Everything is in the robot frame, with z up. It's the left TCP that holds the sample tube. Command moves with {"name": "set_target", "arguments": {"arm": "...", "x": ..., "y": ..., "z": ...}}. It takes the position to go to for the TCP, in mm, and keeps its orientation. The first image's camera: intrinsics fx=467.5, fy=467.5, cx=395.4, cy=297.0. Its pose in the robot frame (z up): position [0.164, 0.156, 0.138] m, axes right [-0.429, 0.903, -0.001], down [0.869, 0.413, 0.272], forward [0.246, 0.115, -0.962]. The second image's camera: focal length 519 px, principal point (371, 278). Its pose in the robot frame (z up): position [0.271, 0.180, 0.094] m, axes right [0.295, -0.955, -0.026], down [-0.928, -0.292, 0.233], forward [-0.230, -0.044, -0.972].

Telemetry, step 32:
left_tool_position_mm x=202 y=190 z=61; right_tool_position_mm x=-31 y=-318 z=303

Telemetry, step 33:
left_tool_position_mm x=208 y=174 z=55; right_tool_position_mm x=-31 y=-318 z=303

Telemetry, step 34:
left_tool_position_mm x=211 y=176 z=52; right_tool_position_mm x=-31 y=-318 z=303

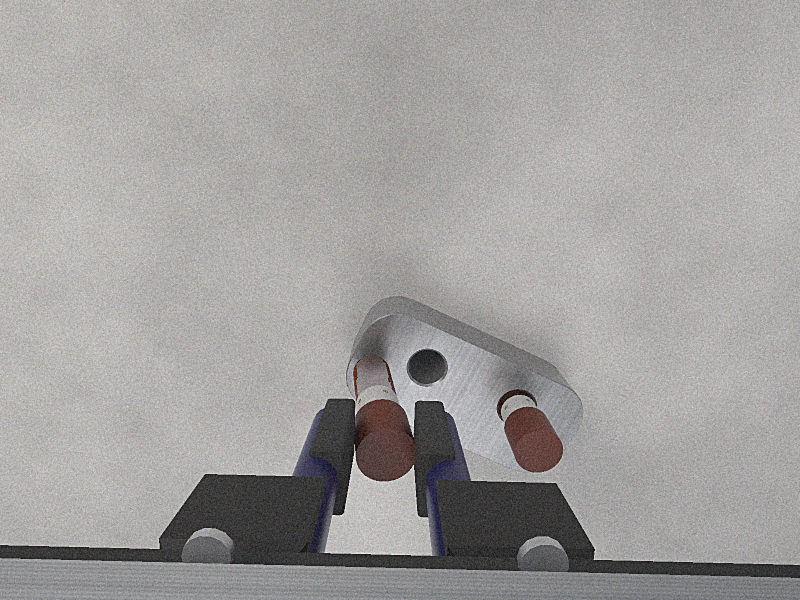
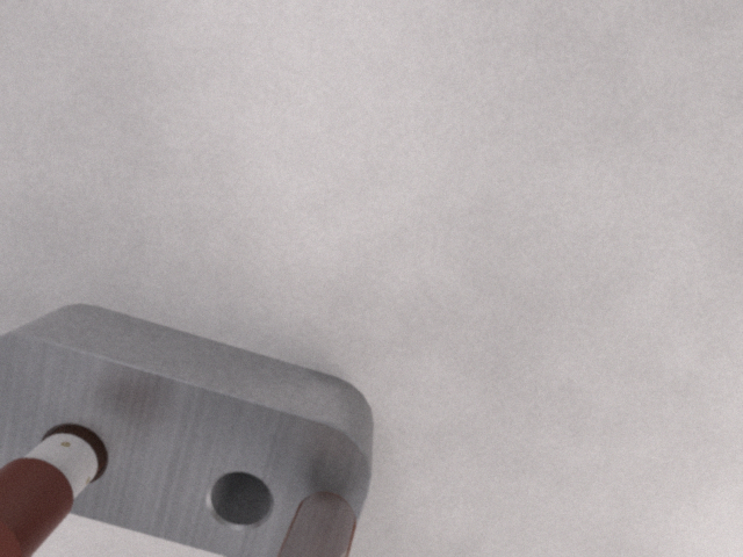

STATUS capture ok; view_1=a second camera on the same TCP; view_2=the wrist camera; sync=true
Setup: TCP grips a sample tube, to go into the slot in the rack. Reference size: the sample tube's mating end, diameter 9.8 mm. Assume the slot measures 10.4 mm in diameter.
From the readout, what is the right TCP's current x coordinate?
-31

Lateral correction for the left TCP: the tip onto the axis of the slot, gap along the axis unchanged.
{"name": "set_target", "arguments": {"arm": "left", "x": 205, "y": 190, "z": 52}}
